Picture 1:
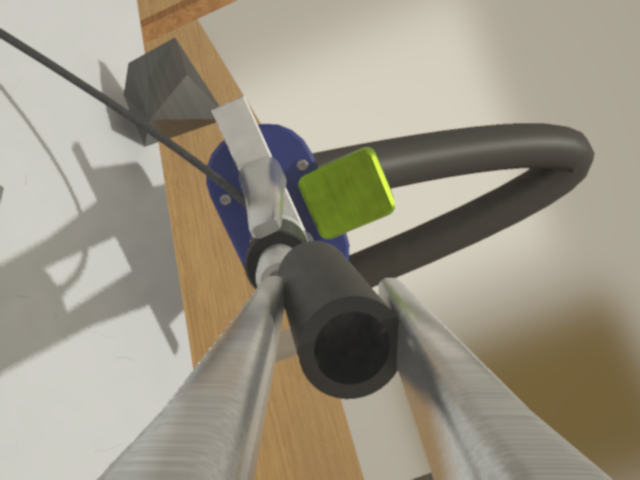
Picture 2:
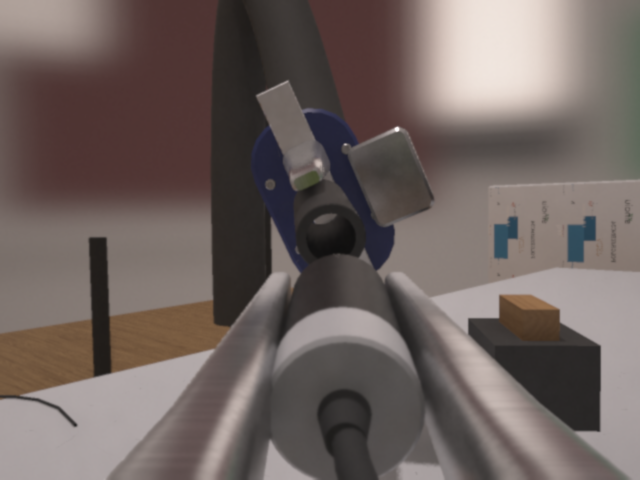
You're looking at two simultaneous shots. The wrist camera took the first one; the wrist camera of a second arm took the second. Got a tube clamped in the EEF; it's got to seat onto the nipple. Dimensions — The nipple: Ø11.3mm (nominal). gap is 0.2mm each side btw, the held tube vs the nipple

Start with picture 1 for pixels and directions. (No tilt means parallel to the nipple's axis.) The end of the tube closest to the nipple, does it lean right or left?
It leans left.
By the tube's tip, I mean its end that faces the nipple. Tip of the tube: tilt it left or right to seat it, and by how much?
Right by 4.1°
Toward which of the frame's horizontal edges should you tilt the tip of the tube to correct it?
Toward the bottom edge
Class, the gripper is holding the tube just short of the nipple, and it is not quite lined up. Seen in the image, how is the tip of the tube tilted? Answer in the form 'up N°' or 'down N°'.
up 3.0°
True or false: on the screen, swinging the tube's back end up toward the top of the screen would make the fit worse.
False
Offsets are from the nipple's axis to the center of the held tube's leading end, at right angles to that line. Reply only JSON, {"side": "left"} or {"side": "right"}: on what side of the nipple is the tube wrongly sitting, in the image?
{"side": "right"}
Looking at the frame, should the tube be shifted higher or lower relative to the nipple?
Lower
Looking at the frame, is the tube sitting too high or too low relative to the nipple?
Too high
